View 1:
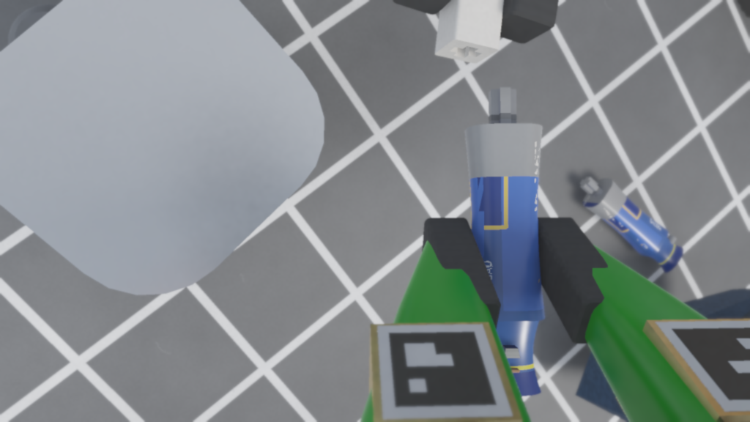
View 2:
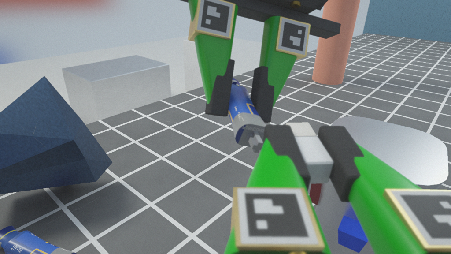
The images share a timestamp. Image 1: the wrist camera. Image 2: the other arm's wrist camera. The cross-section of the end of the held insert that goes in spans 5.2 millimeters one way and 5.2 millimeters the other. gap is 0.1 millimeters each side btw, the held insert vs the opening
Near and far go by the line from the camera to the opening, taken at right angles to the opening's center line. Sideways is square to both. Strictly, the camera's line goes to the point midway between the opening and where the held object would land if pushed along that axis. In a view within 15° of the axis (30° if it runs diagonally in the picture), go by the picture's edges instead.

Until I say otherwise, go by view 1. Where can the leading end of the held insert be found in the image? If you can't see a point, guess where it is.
(502, 90)
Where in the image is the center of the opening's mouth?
(465, 52)
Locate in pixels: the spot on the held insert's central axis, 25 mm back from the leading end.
(503, 210)
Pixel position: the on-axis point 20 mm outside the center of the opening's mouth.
(453, 160)
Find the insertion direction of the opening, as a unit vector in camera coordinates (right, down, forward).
[0.11, -0.99, 0.02]
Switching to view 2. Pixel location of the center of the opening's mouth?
(295, 132)
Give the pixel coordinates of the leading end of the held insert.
(258, 147)
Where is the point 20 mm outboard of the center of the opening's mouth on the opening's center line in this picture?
(282, 108)
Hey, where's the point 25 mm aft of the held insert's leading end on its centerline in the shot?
(243, 115)
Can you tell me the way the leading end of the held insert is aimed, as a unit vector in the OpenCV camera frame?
[0.19, 0.55, -0.81]
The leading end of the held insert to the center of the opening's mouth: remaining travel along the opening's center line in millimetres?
2.6 mm
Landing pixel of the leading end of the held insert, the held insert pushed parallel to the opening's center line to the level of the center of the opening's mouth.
(259, 151)
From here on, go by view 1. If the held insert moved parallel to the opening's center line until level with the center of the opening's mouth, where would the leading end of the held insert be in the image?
(503, 77)
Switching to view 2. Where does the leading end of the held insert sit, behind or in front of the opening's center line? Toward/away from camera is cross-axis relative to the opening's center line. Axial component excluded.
behind
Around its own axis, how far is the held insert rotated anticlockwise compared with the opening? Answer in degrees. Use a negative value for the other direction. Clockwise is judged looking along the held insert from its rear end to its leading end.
16.9
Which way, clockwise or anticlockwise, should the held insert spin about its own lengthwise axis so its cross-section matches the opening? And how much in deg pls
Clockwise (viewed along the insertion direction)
16.9° clockwise
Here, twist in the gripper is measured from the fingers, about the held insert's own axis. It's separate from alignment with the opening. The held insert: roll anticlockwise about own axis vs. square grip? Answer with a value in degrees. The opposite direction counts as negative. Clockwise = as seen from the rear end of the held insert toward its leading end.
2.9
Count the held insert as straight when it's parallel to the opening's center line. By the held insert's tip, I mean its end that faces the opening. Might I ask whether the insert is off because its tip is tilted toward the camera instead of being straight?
No
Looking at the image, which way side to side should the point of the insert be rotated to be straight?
Left
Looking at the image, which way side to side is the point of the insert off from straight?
Right
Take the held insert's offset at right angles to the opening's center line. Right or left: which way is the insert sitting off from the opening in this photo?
left
